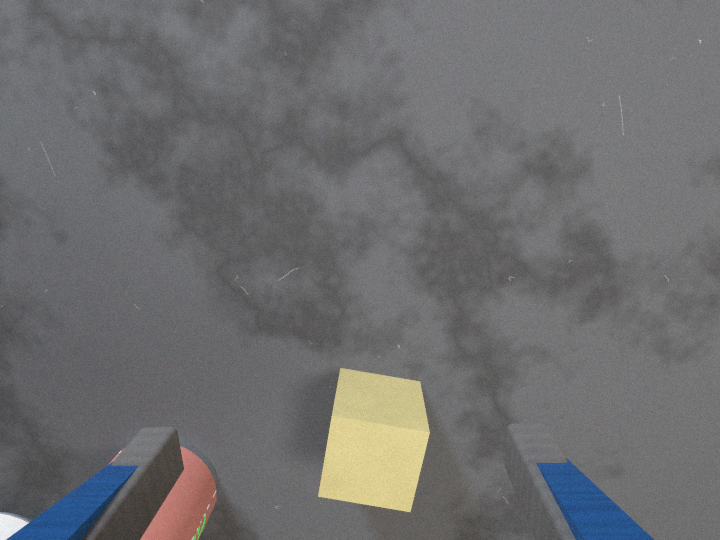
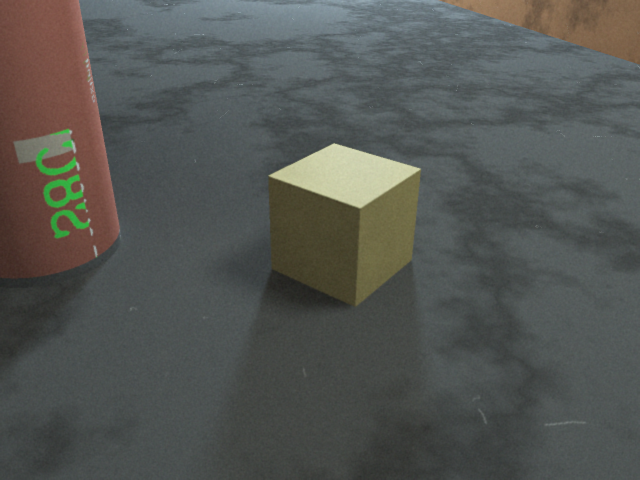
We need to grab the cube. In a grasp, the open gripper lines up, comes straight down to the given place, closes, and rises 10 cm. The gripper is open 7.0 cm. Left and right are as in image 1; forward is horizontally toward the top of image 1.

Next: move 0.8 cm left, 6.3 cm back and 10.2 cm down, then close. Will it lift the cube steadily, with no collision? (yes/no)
no
